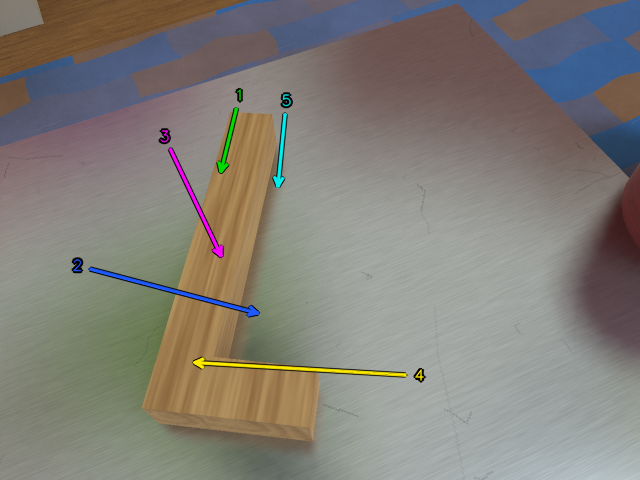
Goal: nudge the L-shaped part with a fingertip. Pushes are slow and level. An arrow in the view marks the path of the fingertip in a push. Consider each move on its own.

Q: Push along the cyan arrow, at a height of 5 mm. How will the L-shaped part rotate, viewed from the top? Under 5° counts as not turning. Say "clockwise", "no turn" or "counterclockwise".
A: no turn

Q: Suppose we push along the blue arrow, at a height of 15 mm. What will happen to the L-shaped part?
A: It slides, and turns counterclockwise by about 20° (seen from above).

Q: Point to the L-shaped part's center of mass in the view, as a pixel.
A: (230, 276)
